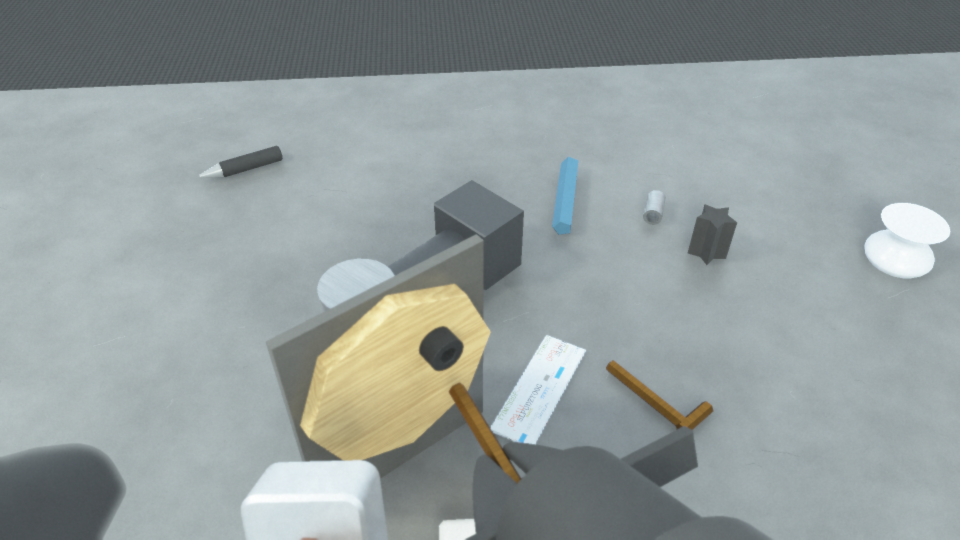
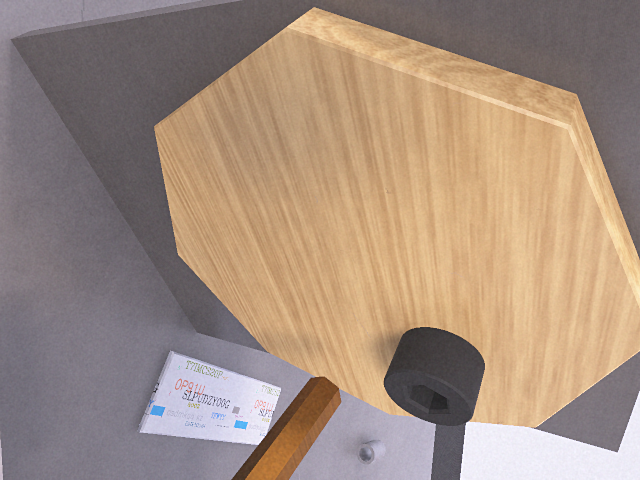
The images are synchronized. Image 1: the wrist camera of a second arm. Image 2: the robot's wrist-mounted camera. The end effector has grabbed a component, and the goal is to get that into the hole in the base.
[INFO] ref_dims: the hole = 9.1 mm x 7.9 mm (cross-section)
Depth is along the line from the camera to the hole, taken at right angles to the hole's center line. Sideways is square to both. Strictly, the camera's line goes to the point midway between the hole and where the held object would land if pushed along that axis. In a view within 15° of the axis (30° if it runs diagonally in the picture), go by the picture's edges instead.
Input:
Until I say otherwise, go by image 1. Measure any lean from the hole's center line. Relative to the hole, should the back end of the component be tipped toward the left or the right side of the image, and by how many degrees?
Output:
Toward the right side, 10.3 degrees
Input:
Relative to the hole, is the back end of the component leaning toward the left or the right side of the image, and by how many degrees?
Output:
Toward the left side, 10.3 degrees
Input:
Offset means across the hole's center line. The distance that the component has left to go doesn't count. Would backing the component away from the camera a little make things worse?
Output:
Yes
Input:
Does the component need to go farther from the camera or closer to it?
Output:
Closer to the camera, by 19.4 mm.
